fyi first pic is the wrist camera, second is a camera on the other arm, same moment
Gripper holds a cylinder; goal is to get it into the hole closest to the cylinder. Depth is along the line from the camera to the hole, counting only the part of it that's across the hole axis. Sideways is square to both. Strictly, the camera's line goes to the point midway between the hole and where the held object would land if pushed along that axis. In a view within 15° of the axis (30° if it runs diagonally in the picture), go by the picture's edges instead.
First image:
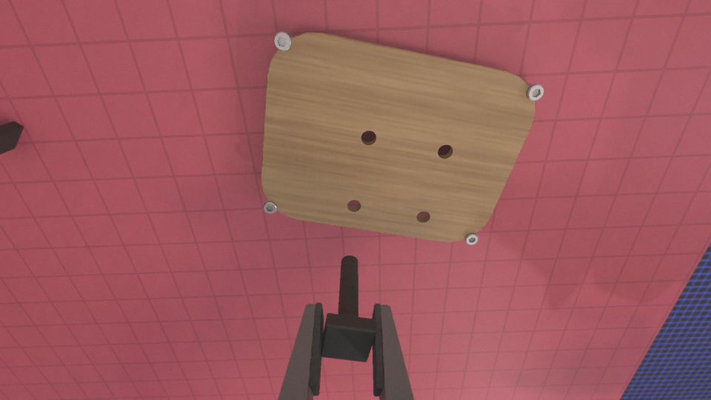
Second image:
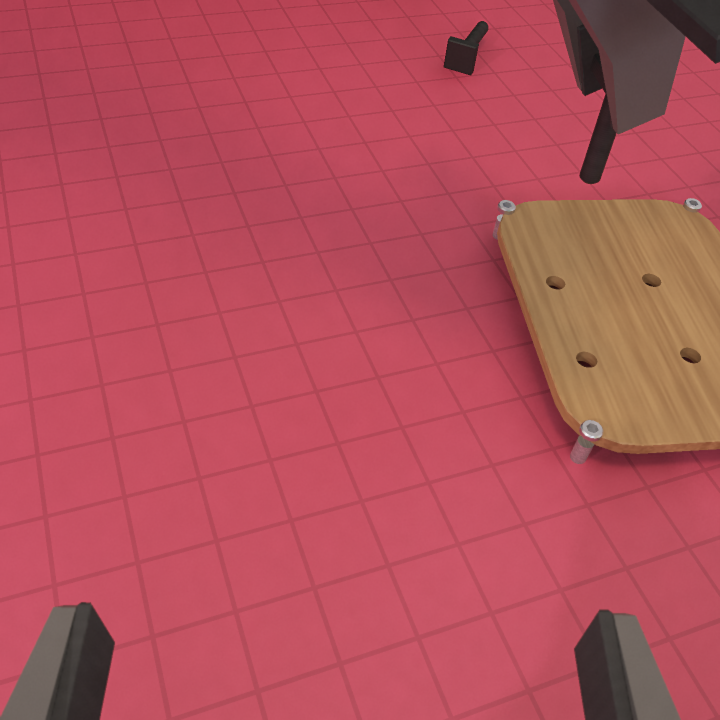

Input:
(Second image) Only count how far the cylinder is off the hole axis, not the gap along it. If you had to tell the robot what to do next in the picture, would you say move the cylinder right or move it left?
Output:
I'd say move it right.
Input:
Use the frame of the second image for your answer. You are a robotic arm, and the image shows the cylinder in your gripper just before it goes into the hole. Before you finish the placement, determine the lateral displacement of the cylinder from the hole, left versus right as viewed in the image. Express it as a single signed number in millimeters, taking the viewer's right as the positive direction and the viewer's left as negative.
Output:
-1.0 mm
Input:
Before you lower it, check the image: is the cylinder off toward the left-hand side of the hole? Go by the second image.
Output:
Yes
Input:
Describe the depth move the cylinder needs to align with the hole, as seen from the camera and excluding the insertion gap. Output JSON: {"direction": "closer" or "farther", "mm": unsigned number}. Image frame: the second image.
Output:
{"direction": "closer", "mm": 1.4}
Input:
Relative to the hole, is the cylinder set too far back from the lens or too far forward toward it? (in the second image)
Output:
Too far back from the lens, 1.4 mm.
